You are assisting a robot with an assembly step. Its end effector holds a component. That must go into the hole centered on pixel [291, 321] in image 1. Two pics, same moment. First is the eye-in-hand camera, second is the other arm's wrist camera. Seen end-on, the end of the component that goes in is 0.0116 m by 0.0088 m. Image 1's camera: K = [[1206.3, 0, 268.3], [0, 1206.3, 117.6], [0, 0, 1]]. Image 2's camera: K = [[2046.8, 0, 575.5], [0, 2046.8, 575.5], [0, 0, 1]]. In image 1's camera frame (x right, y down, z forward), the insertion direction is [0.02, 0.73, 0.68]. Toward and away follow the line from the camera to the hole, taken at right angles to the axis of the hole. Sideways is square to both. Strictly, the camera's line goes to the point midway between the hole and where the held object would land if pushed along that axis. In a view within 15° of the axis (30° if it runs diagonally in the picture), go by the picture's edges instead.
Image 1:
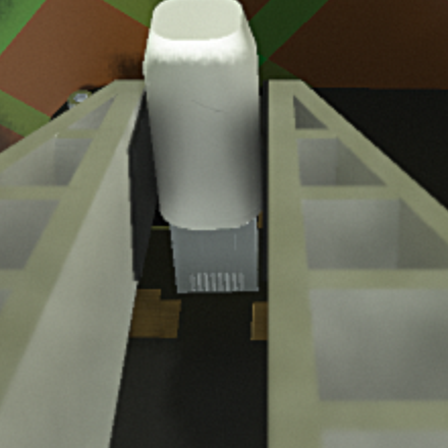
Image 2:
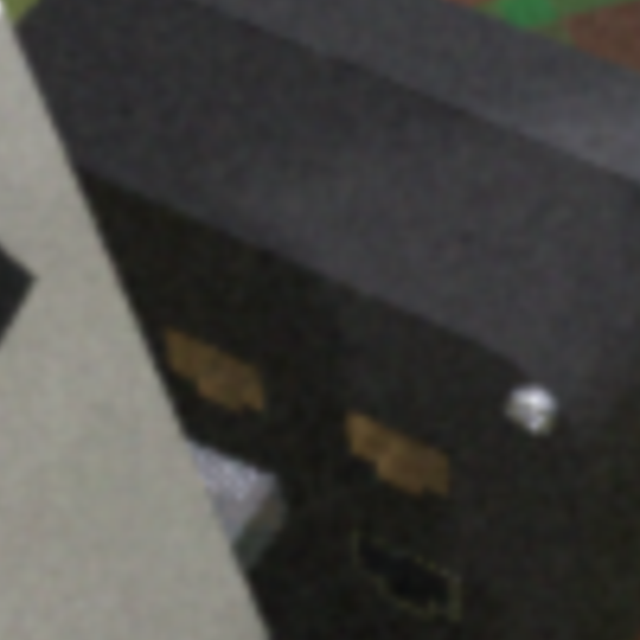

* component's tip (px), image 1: [218, 277]
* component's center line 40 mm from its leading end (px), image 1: [199, 47]
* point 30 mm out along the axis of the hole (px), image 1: [290, 185]
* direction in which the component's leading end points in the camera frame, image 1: [0.04, 0.80, 0.60]
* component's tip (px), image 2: [236, 474]
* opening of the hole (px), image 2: [214, 369]
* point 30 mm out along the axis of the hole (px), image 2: [46, 566]
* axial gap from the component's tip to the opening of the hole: 11.3 mm
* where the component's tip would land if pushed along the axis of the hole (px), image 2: [295, 401]
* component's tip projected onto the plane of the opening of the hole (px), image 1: [222, 324]

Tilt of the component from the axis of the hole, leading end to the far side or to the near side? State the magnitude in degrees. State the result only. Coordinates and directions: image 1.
near side, 6°

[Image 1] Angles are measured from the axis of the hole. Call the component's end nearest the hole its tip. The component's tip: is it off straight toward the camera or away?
Toward, by 6°.

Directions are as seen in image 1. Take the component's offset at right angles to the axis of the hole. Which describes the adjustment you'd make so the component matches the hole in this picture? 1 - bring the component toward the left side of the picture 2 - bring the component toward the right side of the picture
2

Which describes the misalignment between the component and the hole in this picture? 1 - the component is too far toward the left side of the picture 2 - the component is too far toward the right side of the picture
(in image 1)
1

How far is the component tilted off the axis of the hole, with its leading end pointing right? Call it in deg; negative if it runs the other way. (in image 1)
1

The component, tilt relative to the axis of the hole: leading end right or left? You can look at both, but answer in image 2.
left

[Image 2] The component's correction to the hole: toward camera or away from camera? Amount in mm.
Away from camera, 5.9 mm.

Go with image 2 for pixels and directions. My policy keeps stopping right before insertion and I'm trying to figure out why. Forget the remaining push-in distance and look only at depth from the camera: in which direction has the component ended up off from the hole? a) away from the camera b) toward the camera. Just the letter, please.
b
